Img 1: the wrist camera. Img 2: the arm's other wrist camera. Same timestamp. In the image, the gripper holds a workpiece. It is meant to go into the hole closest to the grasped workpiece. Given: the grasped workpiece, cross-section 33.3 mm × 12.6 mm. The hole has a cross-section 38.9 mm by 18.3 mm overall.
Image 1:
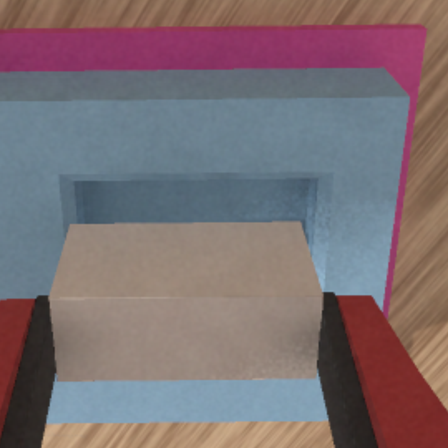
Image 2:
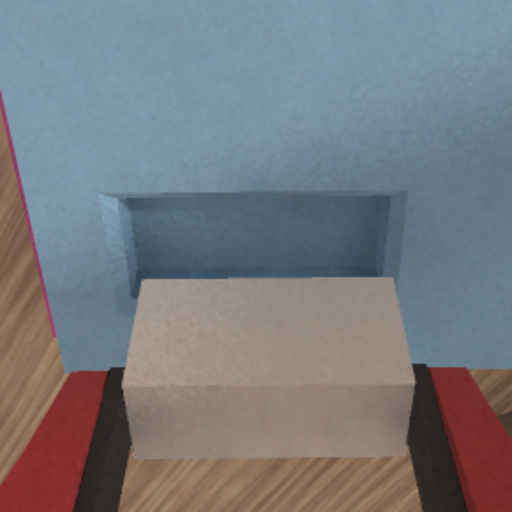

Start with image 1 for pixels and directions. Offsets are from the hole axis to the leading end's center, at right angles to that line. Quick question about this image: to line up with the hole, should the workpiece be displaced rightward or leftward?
It should be displaced rightward.
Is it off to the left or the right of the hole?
left
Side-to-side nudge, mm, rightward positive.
2 mm
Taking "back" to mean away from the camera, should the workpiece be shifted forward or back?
back
